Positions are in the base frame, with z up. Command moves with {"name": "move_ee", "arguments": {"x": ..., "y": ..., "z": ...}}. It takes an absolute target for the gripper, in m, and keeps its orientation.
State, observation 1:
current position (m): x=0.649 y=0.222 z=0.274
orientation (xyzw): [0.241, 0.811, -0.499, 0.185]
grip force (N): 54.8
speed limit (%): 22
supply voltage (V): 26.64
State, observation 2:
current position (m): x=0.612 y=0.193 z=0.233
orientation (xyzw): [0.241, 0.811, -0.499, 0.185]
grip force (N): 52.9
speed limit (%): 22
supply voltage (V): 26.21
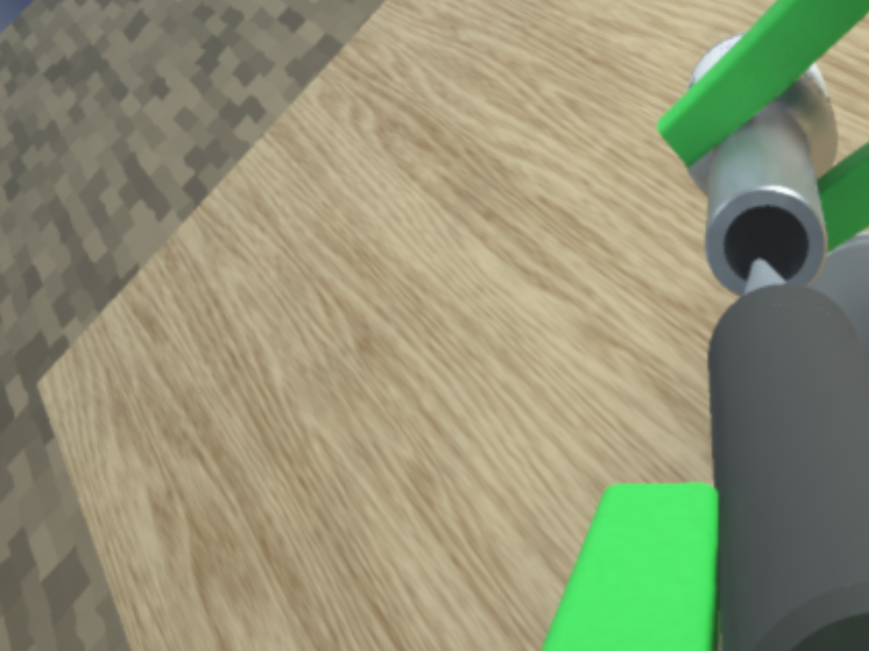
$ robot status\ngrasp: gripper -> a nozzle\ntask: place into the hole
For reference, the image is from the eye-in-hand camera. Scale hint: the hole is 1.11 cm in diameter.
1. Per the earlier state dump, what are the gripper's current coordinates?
x=0.612 y=0.193 z=0.233
